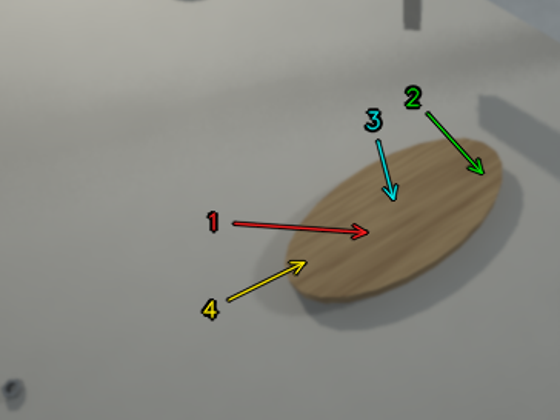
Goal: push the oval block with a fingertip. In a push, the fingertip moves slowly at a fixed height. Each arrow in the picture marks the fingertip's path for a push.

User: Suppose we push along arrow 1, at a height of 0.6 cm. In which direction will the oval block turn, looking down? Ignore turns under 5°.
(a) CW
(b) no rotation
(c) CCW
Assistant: c
